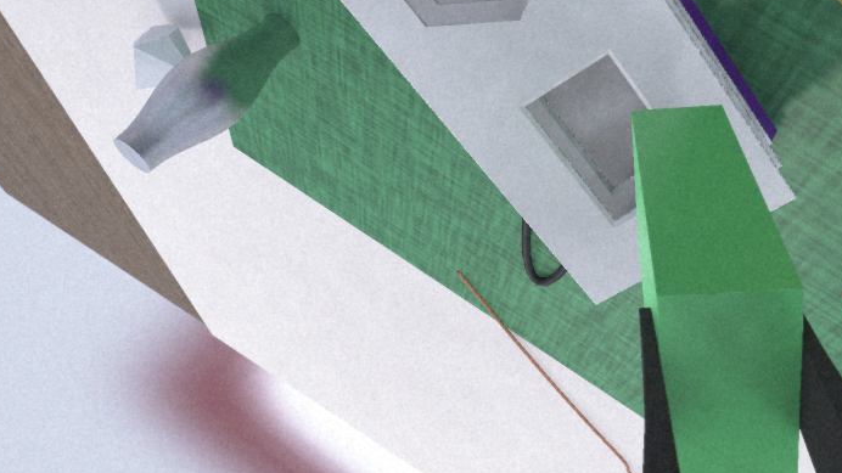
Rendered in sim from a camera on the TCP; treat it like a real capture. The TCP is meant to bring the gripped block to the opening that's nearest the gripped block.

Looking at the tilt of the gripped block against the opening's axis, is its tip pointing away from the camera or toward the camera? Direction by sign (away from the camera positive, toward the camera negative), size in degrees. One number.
5
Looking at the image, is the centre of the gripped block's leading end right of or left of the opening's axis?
right
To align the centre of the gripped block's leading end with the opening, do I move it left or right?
left
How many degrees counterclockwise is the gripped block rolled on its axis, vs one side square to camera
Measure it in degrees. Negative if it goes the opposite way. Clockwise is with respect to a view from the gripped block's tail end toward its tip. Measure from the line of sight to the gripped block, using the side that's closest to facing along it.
-10
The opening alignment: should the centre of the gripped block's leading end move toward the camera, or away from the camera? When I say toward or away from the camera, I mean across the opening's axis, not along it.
away
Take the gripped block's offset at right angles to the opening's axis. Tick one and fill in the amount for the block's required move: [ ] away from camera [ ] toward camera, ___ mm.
Away from camera, 0.6 mm
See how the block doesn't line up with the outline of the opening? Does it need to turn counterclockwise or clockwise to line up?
counterclockwise
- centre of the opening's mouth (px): (612, 143)
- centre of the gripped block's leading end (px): (678, 181)
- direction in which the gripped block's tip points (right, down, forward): [0.03, -0.37, 0.93]
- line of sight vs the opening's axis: 27 degrees
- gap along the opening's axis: 27.4 mm
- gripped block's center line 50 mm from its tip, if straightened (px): (703, 303)
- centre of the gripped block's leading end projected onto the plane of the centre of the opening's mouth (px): (669, 134)
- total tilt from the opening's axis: 5 degrees
